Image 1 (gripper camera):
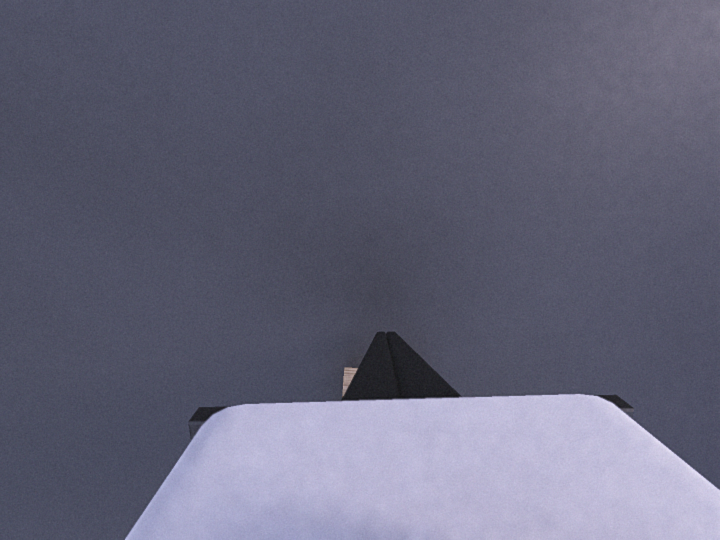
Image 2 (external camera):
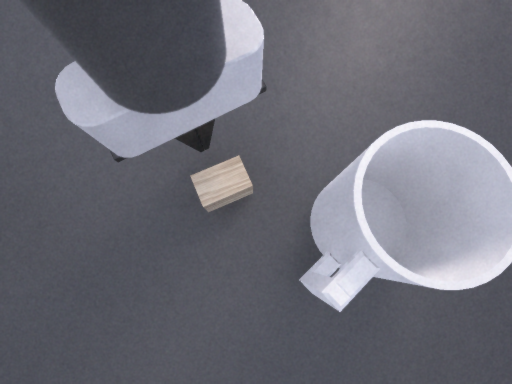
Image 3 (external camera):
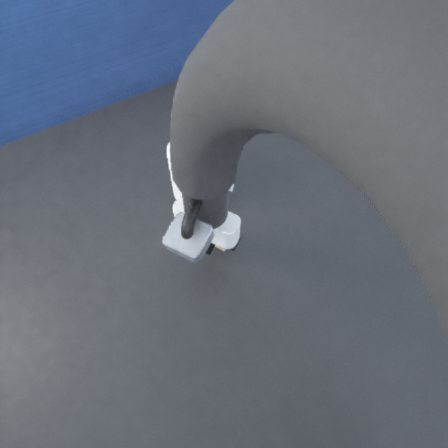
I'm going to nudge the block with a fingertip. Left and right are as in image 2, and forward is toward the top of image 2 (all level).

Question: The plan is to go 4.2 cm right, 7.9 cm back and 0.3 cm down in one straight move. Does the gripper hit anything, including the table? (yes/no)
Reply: yes
